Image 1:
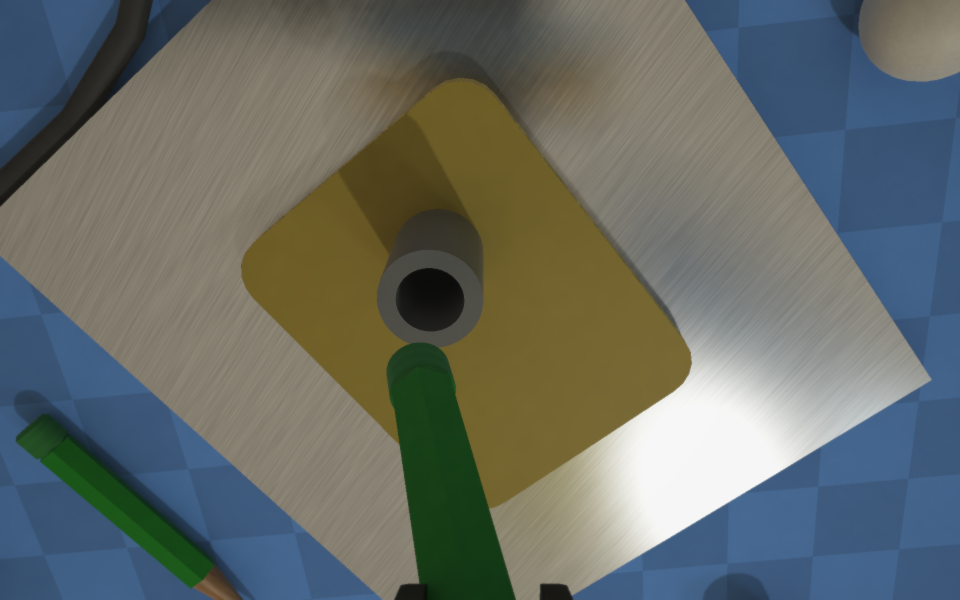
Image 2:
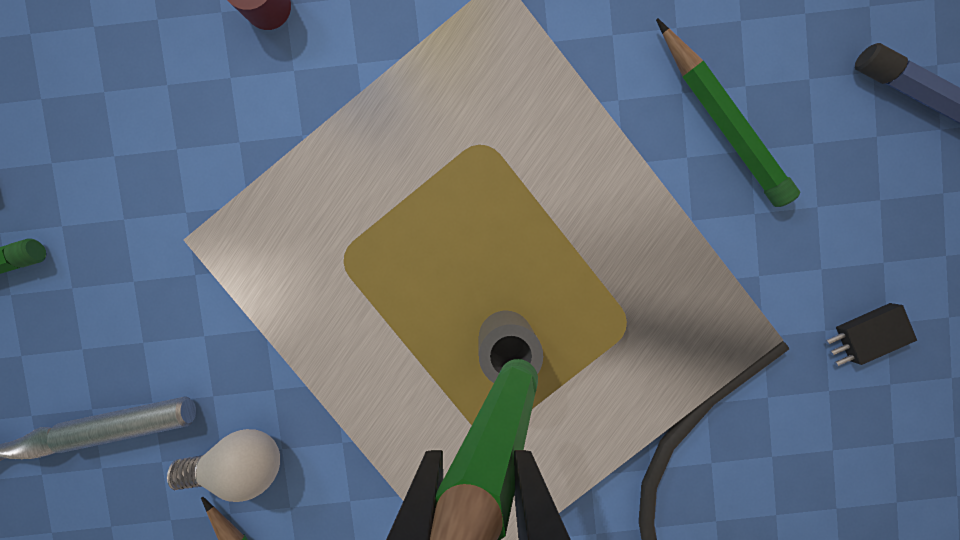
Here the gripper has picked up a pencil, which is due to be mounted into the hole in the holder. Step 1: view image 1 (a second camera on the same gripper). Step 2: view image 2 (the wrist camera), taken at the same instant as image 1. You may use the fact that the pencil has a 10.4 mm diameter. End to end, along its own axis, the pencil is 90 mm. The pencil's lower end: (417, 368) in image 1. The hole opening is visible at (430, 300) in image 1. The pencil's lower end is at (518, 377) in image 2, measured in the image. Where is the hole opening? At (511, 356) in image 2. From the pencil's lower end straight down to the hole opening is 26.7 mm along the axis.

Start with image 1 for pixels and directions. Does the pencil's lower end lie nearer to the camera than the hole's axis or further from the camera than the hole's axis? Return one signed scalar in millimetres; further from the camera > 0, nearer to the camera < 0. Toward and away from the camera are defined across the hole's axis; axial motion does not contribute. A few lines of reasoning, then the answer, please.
Image 1: leading end at (417, 368), hole at (430, 300)
Image 2: leading end at (518, 377), hole at (511, 356)
Let g be the gap along the axis, d the offset away from image 1's camera, and s the offset to the right in image 1
s ≈ -0.1 mm
In image 1 it looks 11.4 mm out along the axis: 0.39 g + 0.92 d = 11.4
In image 2 it looks 5.9 mm out along the axis: 0.26 g - 0.87 d - 0.43 s = 5.9
Solving: g = 26.5 mm, d = 1.2 mm
So: 1.2
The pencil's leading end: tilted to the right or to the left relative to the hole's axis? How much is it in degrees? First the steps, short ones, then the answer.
Leading end at (417, 368)
30 mm back along its center line: (441, 479)
If it were straight, that would be at (397, 478)
The difference has a component of 43.5 px to the right
At about 7.85 px/mm, that's 43.5 / 7.85 = 5.5 mm
Its rear end leans asin(5.5 / 30) = 11° that way, so its leading end points to the left
So: Left, 11°
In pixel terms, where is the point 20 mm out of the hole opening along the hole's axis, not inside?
(422, 344)
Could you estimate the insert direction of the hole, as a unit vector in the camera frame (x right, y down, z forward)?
[0.00, -0.38, 0.93]
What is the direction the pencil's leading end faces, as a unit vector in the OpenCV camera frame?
[-0.19, -0.38, 0.90]
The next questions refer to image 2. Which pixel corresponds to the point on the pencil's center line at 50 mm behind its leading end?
(488, 462)
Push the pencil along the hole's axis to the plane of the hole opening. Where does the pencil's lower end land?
(511, 353)
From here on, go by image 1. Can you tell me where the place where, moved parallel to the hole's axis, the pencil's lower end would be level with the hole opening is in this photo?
(428, 305)
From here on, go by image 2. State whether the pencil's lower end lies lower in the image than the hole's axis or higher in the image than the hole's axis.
Higher
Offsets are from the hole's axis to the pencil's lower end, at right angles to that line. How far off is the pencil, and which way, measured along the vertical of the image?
1.1 mm toward the top
